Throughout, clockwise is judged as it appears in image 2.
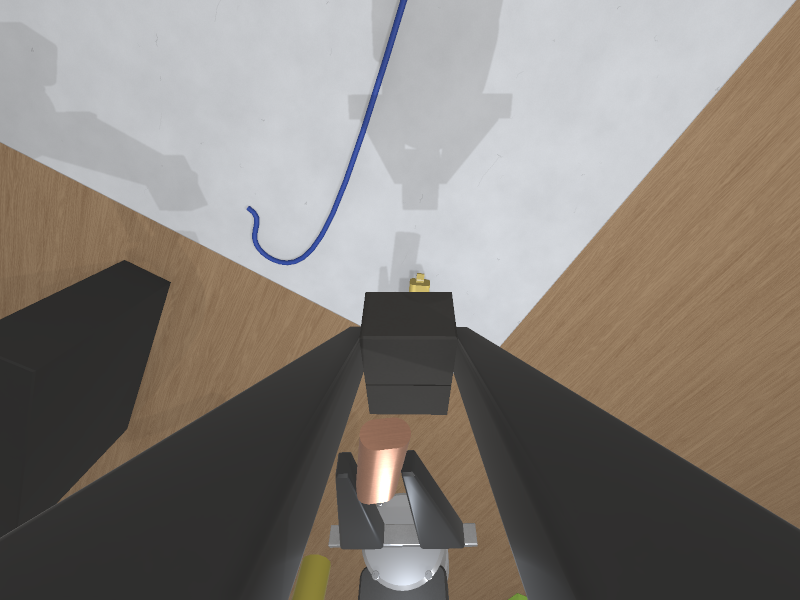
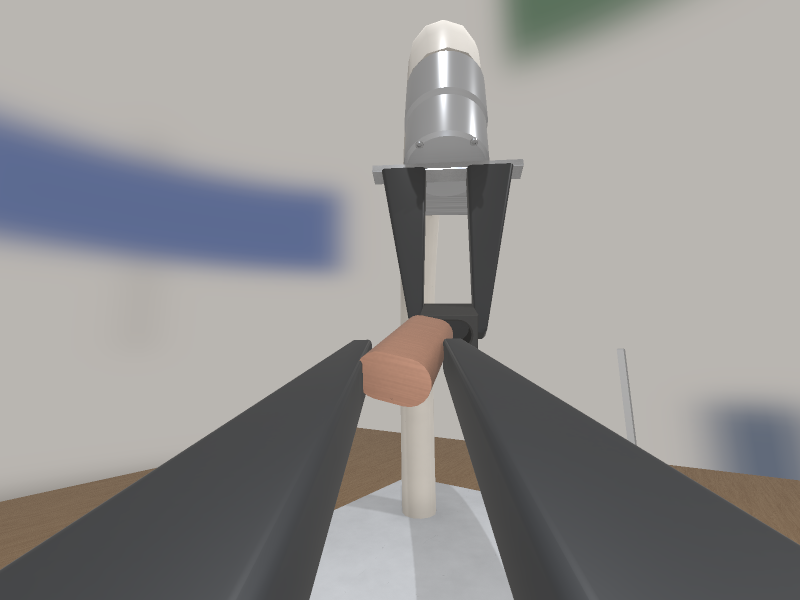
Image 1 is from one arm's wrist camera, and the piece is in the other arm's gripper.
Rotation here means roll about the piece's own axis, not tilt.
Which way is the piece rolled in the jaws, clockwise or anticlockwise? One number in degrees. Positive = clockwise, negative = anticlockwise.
11
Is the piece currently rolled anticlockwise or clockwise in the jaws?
clockwise
